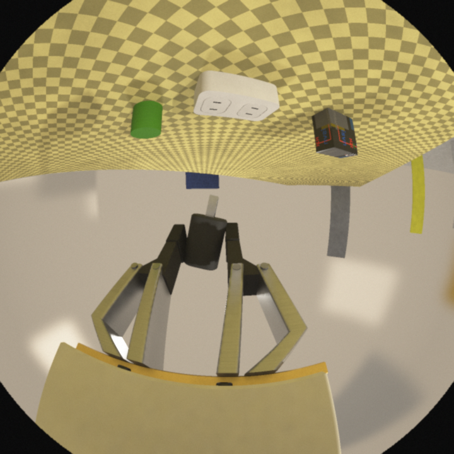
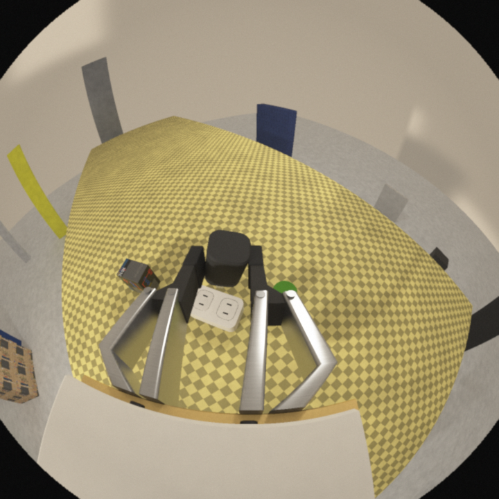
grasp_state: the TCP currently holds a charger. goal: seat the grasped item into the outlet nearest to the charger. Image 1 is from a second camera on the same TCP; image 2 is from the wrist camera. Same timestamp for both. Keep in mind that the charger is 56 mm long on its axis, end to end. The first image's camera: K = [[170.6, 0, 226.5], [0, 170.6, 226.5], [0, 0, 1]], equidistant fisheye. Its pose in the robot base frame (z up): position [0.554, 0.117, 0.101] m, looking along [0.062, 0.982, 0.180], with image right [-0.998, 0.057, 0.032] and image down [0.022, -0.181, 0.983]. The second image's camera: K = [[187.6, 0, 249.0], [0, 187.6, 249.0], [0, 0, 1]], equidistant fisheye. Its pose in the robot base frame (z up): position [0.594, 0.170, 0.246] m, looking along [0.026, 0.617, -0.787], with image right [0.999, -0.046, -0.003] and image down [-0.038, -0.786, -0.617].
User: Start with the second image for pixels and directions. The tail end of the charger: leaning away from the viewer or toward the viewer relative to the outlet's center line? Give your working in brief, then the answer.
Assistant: Tip at (220, 280)
50 mm back along its center line: (228, 250)
If it were straight, that would be at (210, 244)
The difference has a component of 8.9 px toward the viewer
At about 1.17 px/mm, that's 8.9 / 1.17 = 7.6 mm
Its tail end leans asin(7.6 / 50) = 9° that way, so its tip points away from the viewer
Answer: toward

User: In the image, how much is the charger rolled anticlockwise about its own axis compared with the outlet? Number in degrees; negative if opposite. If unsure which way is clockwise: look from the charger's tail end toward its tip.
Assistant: 19

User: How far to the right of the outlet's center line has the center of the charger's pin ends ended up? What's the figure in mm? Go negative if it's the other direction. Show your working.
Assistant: Tip at (220, 280), outlet at (227, 308)
Gap along the axis ≈ 79.1 mm
Pushed straight in, it lands at (229, 310)
Its miss has a component of 1.0 px to the right
Scale that way ≈ 0.79 px/mm
Offset = 1.0 / 0.79 = 1.3 mm
Answer: 1.3

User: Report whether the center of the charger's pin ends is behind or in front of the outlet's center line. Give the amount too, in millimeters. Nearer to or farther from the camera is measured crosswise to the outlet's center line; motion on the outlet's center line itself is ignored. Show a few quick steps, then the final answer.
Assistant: The second image: tip at (220, 280), outlet at (227, 308)
The first image: tip at (214, 195), outlet at (215, 106)
Let g be the gap along the axis, d the offset away from the second image's camera, and s the offset to the right in the second image
s ≈ 1.3 mm
In the second image it looks 25.7 mm out along the axis: 0.36 g + 0.93 d - 0.01 s = 25.7
In the first image it looks 67.2 mm out along the axis: 0.86 g + 0.47 d + 0.19 s = 67.2
Solving: g = 79.6 mm, d = -3.2 mm
Answer: 3.2 mm in front
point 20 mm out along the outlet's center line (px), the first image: (215, 125)
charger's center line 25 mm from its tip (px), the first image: (208, 226)
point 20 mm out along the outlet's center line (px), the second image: (225, 303)
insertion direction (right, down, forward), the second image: [0.00, 0.62, 0.79]
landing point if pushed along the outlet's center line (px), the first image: (212, 105)
